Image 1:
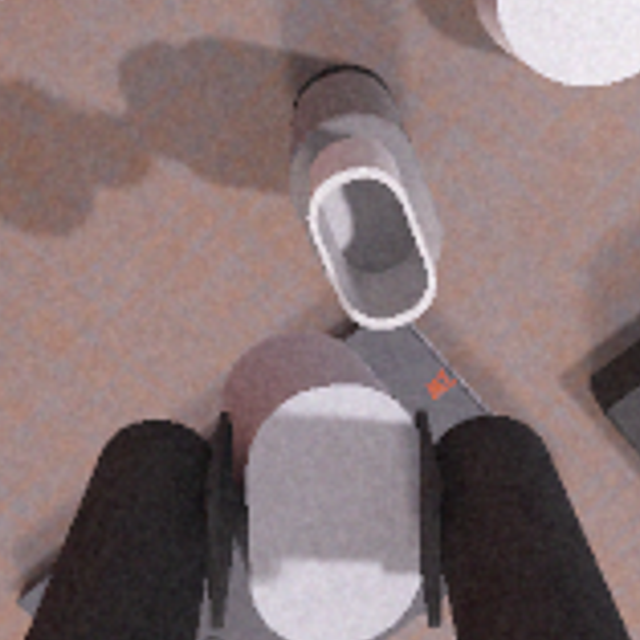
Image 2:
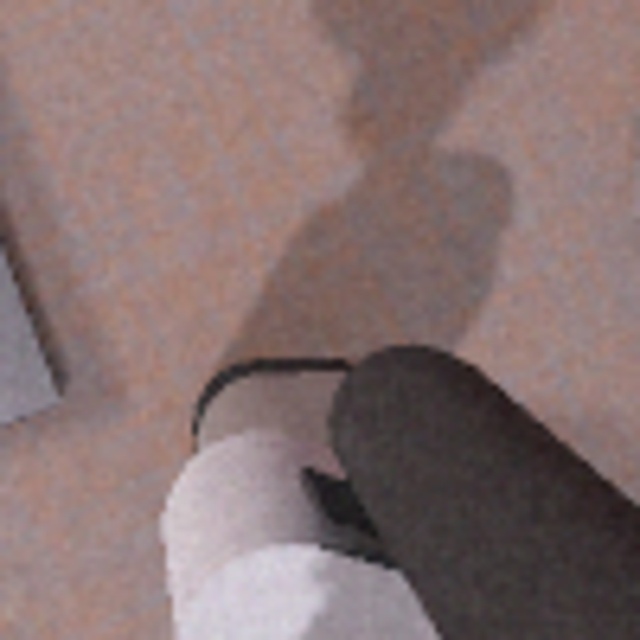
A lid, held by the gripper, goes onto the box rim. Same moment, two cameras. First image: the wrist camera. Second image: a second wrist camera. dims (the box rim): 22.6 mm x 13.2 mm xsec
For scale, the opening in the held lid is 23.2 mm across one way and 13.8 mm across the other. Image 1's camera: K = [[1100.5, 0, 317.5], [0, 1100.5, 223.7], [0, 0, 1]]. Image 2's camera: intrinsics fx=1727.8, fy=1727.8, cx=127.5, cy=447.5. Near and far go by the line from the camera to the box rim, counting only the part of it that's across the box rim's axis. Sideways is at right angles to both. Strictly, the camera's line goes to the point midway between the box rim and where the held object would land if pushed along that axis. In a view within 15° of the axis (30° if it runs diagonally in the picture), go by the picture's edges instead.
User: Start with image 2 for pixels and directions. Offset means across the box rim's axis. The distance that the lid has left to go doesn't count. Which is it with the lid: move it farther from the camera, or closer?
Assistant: Move it farther from the camera, 17.5 mm.

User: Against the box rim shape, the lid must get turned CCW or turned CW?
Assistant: CCW

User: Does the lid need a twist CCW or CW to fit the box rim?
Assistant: It needs a 20.6° twist CCW.

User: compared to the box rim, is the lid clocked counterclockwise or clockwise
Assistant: clockwise

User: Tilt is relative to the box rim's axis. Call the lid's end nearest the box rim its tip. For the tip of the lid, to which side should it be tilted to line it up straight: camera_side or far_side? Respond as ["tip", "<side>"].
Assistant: ["tip", "far_side"]

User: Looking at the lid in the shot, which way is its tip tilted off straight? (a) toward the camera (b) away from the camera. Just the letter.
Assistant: a

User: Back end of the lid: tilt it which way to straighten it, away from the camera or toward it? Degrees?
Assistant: Toward the camera, 12.4°

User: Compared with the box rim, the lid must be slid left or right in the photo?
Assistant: Right
